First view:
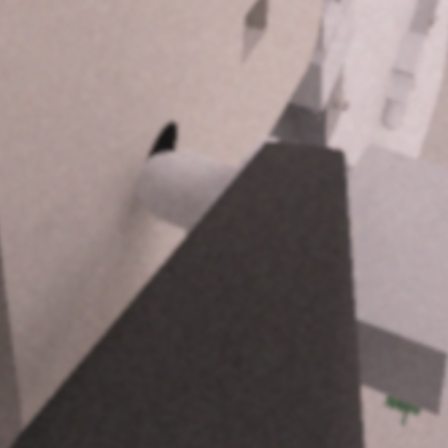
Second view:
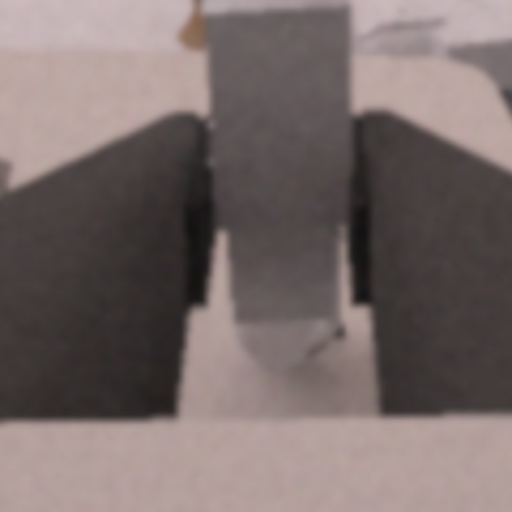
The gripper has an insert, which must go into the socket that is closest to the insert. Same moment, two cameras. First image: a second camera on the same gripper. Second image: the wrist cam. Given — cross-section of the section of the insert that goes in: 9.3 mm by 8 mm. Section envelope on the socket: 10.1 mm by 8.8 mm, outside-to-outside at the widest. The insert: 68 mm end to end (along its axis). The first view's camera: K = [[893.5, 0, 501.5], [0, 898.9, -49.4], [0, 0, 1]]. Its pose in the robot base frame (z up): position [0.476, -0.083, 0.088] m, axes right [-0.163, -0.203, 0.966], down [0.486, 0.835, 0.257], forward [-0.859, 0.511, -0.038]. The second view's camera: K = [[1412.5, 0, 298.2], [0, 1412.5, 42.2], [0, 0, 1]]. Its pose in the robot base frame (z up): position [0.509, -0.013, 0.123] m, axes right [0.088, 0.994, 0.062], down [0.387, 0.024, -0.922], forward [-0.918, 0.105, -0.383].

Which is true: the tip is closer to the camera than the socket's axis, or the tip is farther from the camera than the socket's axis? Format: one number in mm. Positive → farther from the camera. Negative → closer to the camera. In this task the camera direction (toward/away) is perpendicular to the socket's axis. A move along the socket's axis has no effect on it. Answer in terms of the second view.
-4
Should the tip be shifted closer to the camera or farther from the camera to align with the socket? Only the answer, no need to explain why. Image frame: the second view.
farther
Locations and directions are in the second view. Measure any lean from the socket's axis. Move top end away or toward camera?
away
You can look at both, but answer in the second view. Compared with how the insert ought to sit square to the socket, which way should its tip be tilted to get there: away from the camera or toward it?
Toward it
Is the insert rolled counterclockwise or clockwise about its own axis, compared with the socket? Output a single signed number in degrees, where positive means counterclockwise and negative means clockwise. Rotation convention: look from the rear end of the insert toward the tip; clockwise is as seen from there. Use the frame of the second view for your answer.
0
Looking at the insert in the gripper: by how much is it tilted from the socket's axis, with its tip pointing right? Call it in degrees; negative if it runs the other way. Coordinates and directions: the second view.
4
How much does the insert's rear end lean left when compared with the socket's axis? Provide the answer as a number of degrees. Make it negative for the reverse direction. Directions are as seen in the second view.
4
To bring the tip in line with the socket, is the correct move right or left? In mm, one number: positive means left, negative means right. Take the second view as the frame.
0
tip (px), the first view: x=150, y=176
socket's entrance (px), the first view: x=160, y=157
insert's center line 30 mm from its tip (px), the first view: x=390, y=263
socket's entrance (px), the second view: x=282, y=330
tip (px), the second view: x=278, y=348
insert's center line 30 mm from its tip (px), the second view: x=270, y=54
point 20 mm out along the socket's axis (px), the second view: x=296, y=128
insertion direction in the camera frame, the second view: [-0.06, 0.92, 0.38]
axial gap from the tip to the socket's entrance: 1 mm
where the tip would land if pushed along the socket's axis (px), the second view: x=277, y=354
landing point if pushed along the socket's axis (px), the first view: x=145, y=174
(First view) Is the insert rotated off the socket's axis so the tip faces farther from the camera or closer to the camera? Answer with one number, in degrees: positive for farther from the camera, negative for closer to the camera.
10
